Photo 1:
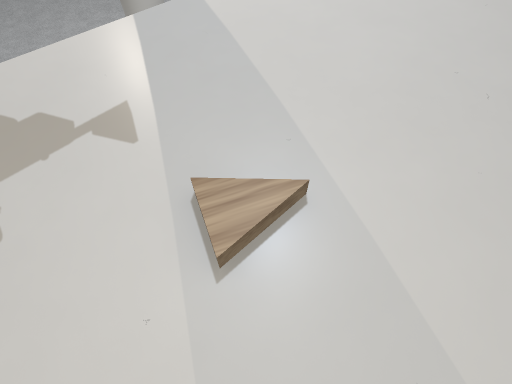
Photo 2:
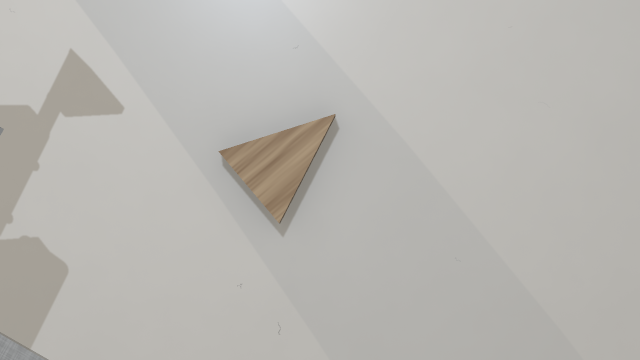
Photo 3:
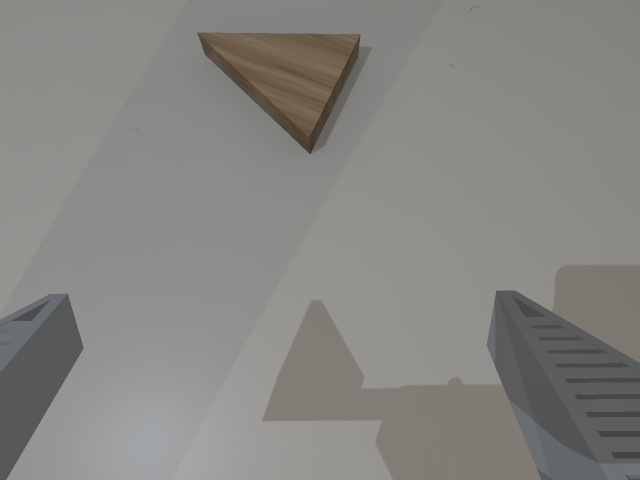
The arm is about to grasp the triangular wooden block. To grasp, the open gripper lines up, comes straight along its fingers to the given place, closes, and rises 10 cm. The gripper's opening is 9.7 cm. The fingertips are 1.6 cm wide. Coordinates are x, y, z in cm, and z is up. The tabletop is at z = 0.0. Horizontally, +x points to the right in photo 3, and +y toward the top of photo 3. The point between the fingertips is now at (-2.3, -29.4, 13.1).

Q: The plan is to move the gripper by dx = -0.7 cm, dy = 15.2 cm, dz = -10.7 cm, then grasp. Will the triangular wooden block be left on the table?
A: Yes

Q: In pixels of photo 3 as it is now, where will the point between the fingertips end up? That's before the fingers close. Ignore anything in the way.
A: (292, 57)
